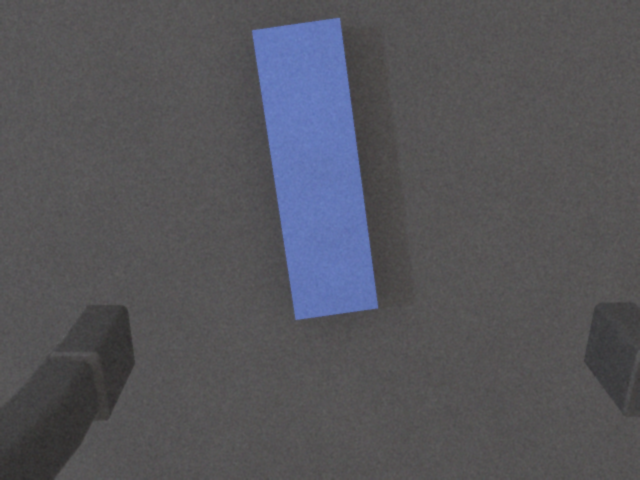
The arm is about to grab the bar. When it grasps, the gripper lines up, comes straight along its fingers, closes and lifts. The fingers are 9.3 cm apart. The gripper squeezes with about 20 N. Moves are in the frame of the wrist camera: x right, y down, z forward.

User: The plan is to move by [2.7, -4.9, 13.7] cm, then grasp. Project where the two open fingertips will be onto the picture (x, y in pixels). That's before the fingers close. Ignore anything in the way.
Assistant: [294, 170] and [509, 170]

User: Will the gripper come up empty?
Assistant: Yes.

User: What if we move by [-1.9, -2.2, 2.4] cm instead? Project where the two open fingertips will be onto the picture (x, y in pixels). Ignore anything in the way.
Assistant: [85, 230] and [468, 229]

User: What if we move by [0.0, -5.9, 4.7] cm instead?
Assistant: [184, 100] and [514, 100]

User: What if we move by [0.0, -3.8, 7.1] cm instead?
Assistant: [201, 182] and [490, 182]

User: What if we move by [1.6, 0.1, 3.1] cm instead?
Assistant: [233, 319] and [597, 317]

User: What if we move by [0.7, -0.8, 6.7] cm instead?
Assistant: [222, 277] and [517, 276]

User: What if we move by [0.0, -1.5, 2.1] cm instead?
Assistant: [160, 259] and [548, 258]
